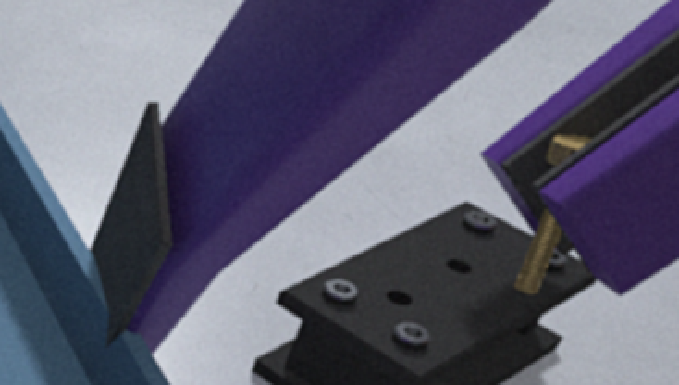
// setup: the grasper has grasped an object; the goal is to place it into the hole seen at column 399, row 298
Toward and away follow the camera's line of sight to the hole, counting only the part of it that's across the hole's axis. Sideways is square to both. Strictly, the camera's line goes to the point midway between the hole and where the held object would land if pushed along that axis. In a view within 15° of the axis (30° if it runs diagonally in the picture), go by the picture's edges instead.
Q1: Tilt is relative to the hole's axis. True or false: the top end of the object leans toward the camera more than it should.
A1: False
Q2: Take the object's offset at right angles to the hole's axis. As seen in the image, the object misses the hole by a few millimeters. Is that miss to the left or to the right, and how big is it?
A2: To the right, 13.7 mm
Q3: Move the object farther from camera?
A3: No
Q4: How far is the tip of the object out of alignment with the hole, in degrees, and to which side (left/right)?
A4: 5 degrees, right
